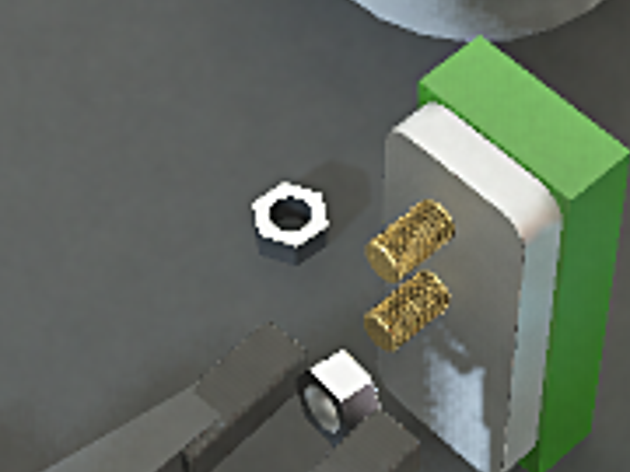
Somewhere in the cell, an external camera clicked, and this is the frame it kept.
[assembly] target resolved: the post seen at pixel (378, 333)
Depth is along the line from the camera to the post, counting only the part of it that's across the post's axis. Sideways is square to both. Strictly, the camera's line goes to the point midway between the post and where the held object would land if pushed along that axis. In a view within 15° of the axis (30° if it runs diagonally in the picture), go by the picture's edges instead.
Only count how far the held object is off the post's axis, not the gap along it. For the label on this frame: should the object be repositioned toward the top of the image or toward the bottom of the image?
Top
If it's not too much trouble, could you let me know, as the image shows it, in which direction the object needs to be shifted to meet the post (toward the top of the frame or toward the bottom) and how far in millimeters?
Toward the top of the frame, 4.4 mm
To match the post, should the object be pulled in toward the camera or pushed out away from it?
Pushed out
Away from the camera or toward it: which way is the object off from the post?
toward
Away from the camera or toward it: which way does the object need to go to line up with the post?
away
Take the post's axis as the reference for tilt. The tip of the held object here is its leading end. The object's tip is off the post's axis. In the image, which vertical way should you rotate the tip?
Up
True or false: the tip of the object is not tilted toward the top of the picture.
True
